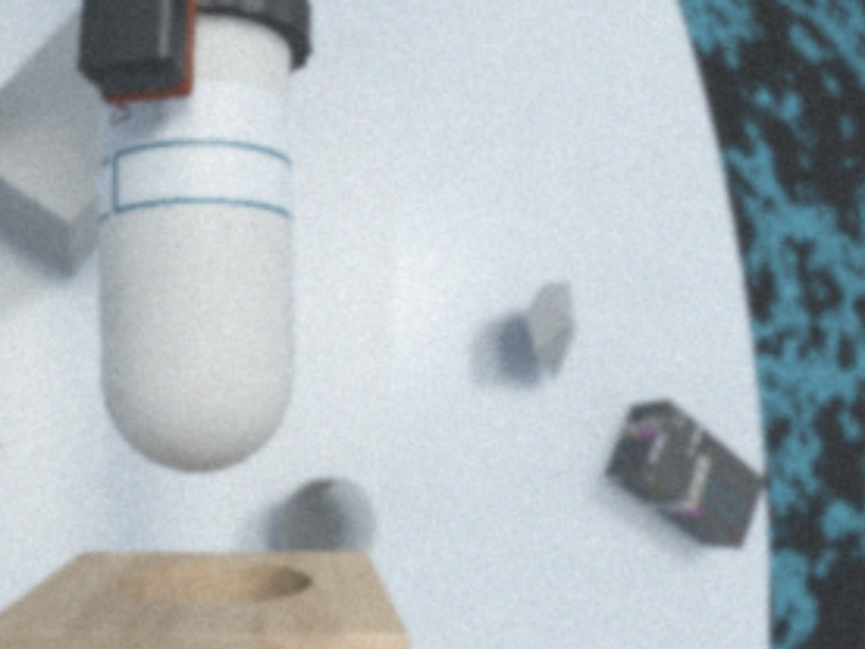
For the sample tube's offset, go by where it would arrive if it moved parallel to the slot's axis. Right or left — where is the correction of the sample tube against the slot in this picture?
Right
